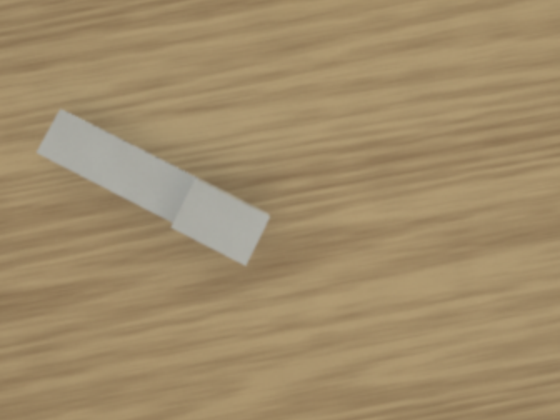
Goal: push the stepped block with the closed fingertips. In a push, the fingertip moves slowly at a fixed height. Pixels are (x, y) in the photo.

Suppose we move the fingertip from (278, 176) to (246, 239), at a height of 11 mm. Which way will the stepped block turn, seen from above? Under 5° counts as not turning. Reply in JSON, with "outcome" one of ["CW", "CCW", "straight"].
{"outcome": "CW"}

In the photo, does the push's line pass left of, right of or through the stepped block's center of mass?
Right of it

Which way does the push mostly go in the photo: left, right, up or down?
down
